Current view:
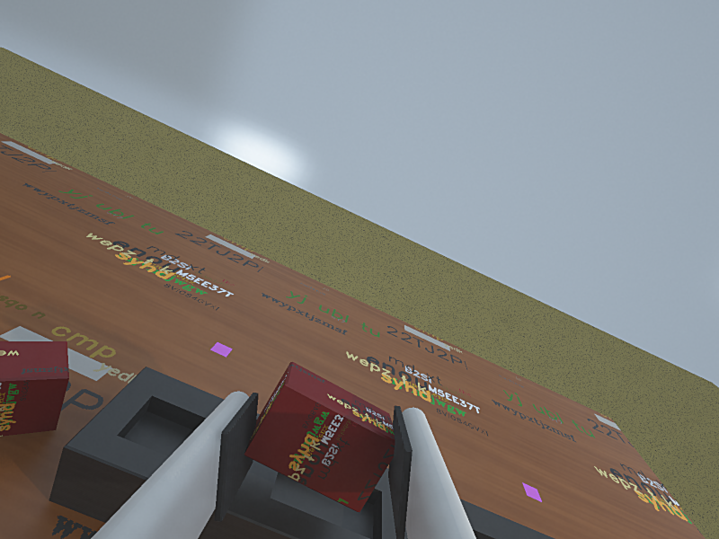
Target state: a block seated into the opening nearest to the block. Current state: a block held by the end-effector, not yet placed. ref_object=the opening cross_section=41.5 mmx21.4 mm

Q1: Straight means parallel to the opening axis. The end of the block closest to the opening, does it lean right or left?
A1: It leans left.
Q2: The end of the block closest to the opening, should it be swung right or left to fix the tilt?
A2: It should be swung right.
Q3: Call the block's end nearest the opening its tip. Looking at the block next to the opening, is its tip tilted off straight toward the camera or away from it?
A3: Its tip is tilted off toward the camera.
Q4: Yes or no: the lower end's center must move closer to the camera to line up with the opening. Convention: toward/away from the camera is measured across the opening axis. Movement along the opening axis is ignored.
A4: no
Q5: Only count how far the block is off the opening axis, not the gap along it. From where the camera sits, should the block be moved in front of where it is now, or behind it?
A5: behind
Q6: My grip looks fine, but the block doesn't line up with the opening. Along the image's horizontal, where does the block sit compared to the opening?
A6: To the left of it.
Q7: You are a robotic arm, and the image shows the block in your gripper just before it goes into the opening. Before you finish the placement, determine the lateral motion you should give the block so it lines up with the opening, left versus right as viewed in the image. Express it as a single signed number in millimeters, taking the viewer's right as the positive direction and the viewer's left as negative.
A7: +12.7 mm
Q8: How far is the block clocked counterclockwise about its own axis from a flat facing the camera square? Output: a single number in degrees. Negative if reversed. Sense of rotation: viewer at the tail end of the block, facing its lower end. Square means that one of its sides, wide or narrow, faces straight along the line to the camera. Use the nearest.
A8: 15
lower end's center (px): [303, 465]
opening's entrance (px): [330, 494]
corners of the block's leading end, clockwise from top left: [256, 424], [352, 474], [356, 511], [245, 455]
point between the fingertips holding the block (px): [323, 433]
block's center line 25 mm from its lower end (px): [341, 402]
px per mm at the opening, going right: 2.8
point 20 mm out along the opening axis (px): [353, 454]
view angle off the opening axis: 45 degrees
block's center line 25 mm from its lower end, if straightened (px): [333, 409]
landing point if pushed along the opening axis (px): [287, 495]
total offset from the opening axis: 16.7 mm
